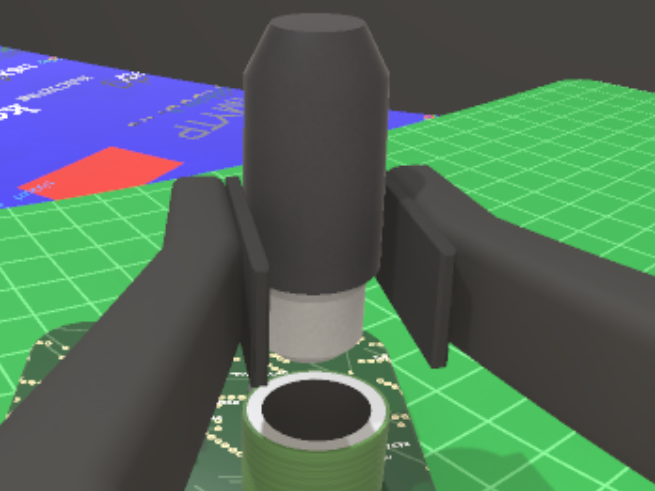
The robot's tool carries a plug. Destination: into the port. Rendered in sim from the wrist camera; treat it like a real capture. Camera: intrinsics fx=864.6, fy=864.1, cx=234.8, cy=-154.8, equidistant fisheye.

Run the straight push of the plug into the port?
No. Move the plug 1.8 mm right and 3.0 mm toward the camera. Then push it straight in.
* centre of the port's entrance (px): [316, 409]
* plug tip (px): [307, 343]
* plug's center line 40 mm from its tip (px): [316, 89]
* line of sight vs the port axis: 53°
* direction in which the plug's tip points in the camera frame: [-0.01, 1.00, 0.00]
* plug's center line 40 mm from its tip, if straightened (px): [316, 89]
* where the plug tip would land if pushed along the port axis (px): [305, 397]
